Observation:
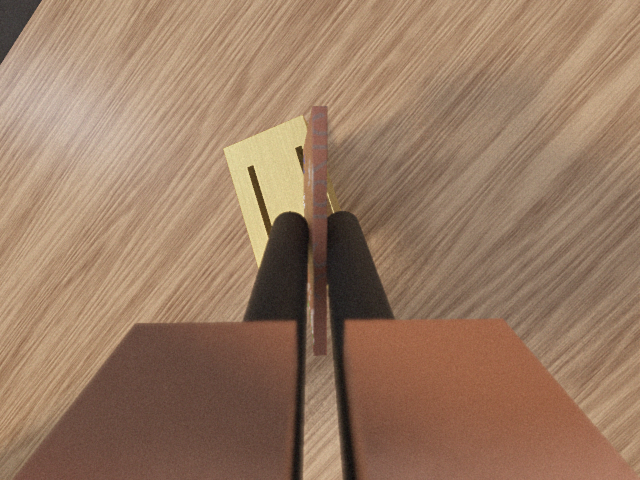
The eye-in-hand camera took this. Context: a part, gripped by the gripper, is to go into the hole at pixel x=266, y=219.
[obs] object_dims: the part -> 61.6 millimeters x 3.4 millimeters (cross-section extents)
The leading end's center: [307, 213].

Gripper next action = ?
Swing the part's tail end 5 degrees toward the top of the picture and 19 degrees away from the viewer, pivoting on its leading end. Roll it 19 degrees anticlockwise, as seen from its tail end. Shift the part 9.4 mm toward the bottom of the picture and 23.7 mm away from the viewer. Then push it straight in.
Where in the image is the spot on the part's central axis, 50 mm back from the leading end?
[313, 224]
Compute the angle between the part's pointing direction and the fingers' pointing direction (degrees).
15 degrees
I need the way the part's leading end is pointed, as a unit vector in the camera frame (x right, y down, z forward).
[-0.07, -0.16, 0.98]
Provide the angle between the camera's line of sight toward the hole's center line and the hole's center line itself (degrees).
23 degrees
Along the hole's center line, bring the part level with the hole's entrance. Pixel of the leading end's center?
[312, 215]
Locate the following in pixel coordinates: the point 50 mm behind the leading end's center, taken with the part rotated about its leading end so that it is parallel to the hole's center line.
[269, 197]
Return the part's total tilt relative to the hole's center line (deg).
20 degrees
